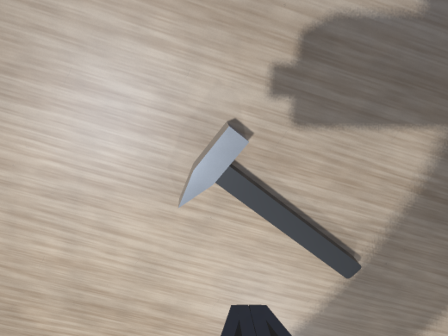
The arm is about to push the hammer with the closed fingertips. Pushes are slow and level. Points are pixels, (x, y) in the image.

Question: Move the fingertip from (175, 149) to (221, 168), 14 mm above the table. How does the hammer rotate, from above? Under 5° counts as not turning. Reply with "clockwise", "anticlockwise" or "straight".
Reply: straight
